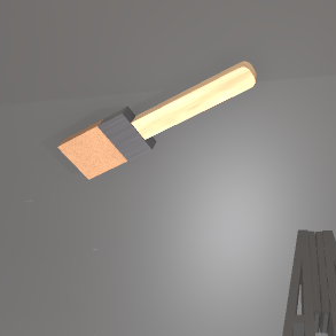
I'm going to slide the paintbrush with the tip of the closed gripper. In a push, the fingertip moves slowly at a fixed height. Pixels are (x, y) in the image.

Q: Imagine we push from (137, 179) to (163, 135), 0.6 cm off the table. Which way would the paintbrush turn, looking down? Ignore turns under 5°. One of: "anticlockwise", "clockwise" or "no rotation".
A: no rotation
